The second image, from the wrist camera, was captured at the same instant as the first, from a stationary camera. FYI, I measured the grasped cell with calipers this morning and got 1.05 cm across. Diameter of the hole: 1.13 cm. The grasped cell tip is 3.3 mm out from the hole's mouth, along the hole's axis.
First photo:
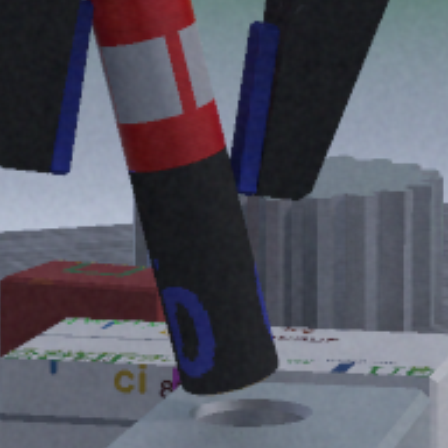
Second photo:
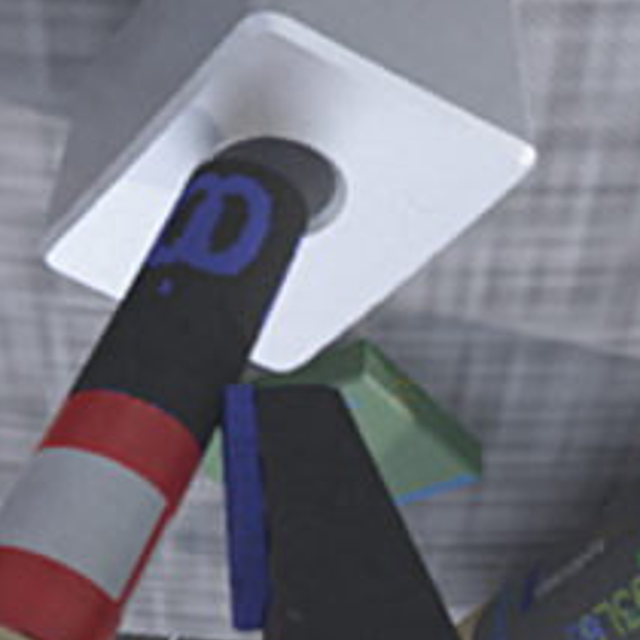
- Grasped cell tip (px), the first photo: (231, 378)
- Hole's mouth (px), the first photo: (250, 412)
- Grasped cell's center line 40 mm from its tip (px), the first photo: (142, 16)
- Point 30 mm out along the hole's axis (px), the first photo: (251, 130)
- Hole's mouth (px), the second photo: (268, 191)
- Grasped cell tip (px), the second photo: (248, 201)
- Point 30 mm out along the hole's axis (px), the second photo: (234, 493)
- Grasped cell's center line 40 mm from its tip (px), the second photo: (34, 611)
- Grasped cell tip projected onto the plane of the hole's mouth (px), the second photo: (252, 172)
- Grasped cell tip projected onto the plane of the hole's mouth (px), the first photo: (231, 409)

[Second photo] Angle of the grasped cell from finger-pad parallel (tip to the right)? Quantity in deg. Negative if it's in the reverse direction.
22.9

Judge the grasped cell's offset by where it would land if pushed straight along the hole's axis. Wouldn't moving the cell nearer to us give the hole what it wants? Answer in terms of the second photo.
No

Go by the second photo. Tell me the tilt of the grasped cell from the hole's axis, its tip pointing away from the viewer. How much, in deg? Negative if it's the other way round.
-0.8

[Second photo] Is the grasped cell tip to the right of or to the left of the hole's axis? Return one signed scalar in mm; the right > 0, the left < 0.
-1.5

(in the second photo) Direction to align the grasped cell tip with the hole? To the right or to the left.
Right

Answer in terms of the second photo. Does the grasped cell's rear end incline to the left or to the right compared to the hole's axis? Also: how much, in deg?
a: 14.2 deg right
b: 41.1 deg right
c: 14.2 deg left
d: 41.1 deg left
c

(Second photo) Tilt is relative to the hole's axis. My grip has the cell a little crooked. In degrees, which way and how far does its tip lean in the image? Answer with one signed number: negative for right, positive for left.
-14.2°

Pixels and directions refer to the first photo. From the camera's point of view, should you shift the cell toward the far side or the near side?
The near side
